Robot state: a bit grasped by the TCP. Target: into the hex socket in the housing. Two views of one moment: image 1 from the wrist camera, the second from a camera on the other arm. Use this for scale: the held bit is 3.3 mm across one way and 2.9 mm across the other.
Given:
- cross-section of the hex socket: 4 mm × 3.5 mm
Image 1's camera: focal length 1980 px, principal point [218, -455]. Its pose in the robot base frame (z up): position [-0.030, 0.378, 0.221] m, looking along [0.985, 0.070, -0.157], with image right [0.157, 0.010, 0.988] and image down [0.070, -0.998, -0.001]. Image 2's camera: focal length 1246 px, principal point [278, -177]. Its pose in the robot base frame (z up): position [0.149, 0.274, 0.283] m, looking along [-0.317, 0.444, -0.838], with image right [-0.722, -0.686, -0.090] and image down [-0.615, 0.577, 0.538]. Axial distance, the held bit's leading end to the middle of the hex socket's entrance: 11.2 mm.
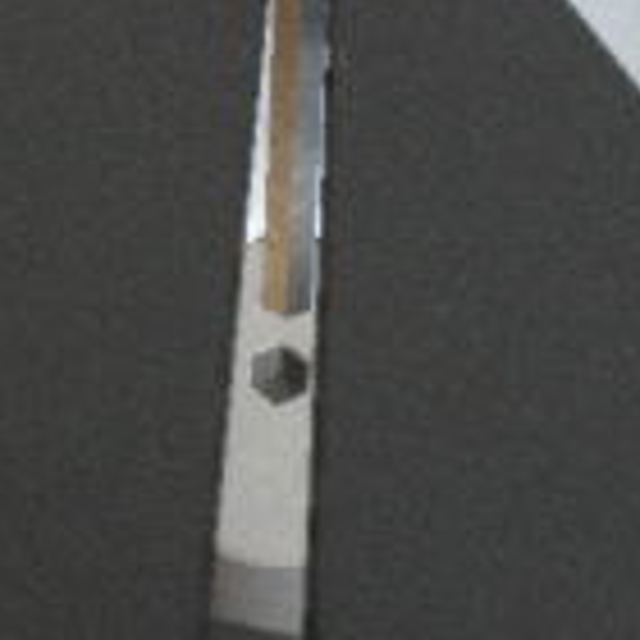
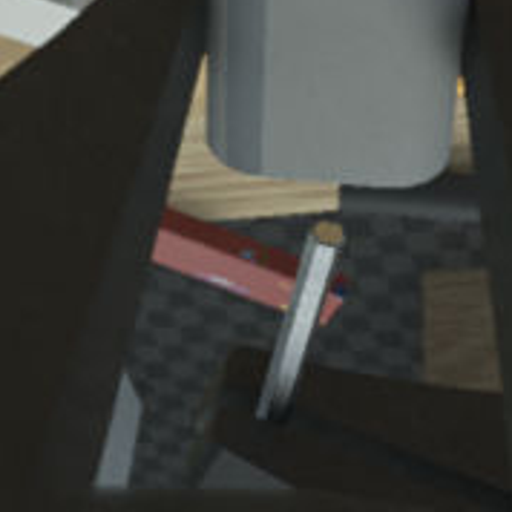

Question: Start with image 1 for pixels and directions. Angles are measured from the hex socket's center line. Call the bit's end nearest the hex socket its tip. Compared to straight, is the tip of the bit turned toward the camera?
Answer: Yes
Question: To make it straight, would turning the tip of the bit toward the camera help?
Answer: No
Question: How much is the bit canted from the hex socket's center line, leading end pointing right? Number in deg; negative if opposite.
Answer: +1
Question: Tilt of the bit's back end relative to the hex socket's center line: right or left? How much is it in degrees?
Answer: Left, 1°
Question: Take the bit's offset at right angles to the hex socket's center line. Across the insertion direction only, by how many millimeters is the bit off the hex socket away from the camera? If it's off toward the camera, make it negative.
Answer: -2 mm
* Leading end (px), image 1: [286, 298]
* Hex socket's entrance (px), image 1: [278, 372]
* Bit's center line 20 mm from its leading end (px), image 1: [299, 38]
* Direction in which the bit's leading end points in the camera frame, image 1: [-0.02, 0.88, 0.48]
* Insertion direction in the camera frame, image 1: [-0.02, 0.78, 0.63]
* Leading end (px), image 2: [328, 233]
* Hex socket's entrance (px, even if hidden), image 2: [316, 133]
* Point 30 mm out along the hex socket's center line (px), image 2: [303, 374]
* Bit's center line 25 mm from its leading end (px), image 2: [274, 410]
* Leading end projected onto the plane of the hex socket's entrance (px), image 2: [334, 136]
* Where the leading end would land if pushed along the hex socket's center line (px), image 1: [279, 397]
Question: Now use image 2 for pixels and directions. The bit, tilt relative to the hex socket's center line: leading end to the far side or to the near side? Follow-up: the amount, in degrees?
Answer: Near side, 1°
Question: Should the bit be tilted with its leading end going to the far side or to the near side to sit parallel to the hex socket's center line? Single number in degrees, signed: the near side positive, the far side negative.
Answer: -1
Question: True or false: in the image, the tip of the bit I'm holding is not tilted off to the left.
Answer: True
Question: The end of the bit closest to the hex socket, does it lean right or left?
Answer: It leans right.
